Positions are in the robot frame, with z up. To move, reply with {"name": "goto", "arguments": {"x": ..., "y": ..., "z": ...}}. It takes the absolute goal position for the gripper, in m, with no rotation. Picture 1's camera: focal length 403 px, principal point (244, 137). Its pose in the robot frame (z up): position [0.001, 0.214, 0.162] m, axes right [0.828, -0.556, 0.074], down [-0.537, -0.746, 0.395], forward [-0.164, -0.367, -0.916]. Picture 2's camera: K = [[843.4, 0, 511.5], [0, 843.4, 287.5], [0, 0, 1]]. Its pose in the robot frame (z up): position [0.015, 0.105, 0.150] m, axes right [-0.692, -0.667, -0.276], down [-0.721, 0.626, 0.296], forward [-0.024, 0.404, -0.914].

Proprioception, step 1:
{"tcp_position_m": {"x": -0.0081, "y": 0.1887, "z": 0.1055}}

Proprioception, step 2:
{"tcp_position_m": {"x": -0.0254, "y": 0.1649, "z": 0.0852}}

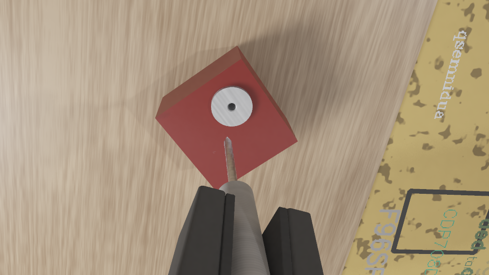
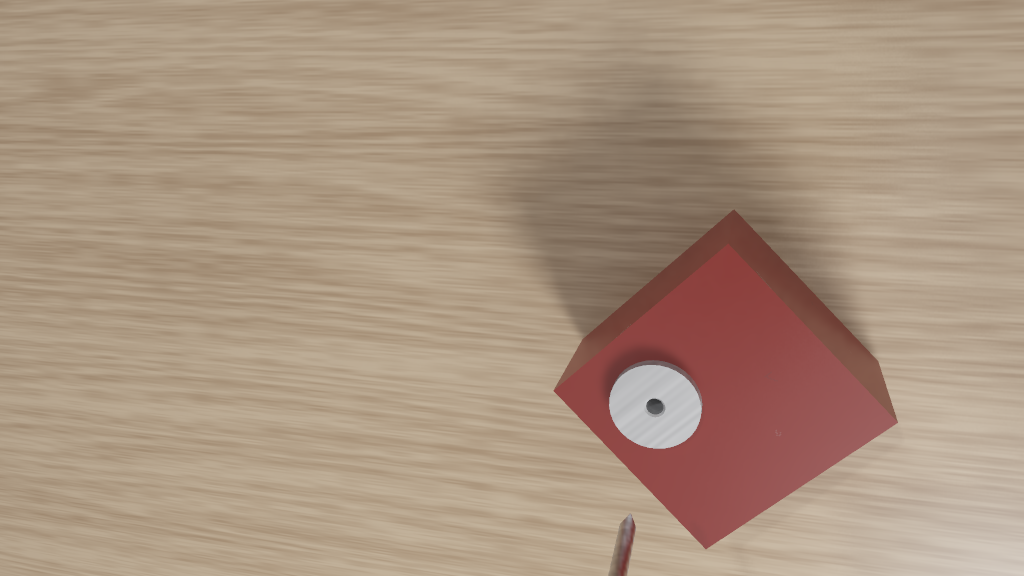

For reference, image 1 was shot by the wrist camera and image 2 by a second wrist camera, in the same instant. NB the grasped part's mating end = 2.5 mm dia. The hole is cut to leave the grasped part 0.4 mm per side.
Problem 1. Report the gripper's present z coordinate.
0.0852

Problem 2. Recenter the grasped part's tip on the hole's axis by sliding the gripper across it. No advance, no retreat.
{"name": "goto", "arguments": {"x": -0.0230, "y": 0.1629, "z": 0.0852}}

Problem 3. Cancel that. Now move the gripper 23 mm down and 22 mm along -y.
{"name": "goto", "arguments": {"x": -0.0254, "y": 0.1429, "z": 0.0622}}
